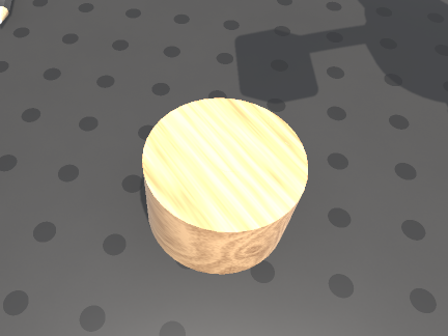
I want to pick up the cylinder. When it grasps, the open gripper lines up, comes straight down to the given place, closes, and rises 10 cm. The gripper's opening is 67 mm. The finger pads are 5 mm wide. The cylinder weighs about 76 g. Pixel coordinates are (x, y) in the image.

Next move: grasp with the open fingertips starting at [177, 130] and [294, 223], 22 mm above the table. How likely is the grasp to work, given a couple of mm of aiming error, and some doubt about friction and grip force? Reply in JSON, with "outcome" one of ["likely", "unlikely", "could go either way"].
{"outcome": "likely"}
